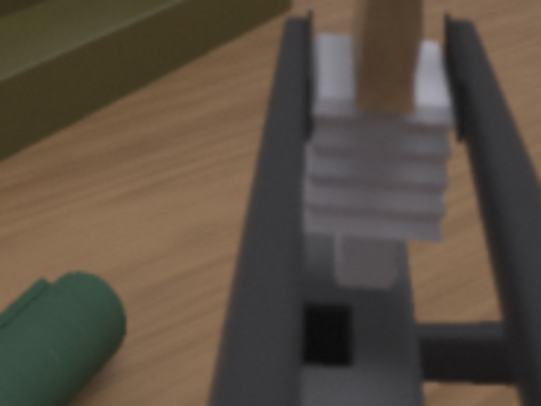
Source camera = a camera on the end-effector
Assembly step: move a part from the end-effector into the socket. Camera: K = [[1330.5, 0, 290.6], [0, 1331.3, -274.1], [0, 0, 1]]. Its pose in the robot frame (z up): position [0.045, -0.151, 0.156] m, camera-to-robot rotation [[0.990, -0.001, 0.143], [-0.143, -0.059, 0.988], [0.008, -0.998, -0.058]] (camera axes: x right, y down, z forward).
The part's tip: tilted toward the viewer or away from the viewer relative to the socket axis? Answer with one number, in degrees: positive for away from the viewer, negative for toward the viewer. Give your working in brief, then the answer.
If it were straight, the part would be seen about 56° from end-on
It's seen about 57° from end-on
Its rear end leans 57 - 56 = 1° away from the viewer, so its tip points toward the viewer
Answer: -1
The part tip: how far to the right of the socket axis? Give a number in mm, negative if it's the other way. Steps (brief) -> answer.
Tip at (363, 263), socket at (320, 333)
Gap along the axis ≈ 7.4 mm
Pushed straight in, it lands at (360, 326)
Its miss has a component of 40.0 px to the right
Scale that way ≈ 9.56 px/mm
Offset = 40.0 / 9.56 = 4.2 mm
Answer: 4.2
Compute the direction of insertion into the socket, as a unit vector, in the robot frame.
[0.00, 0.15, -0.99]
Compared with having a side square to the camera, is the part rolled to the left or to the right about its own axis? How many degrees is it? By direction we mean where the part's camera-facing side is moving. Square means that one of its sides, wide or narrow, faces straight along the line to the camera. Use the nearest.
right, 5°
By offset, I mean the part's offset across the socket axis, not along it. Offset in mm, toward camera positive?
-1.6 mm
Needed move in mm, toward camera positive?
1.6 mm
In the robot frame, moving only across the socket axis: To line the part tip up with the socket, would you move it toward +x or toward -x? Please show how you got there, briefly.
Move to the right ≈ -4.2 mm, along [0.98, -0.20, -0.03]
Move away from the viewer ≈ -1.6 mm, along [0.20, 0.97, 0.14]
x: -4.2 × 0.98 + -1.6 × 0.2 = -4.4 mm
Answer: -x
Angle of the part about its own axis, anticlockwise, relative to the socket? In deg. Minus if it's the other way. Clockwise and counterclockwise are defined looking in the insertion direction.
0
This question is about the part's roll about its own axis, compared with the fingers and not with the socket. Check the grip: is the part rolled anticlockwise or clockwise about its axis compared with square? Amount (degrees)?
0°
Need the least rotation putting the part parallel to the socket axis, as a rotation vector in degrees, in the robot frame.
[0, -2, 0]
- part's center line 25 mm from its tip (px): (383, 40)
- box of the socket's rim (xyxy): [290, 304, 349, 364]
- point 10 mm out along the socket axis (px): (323, 247)
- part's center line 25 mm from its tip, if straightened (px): (373, 40)
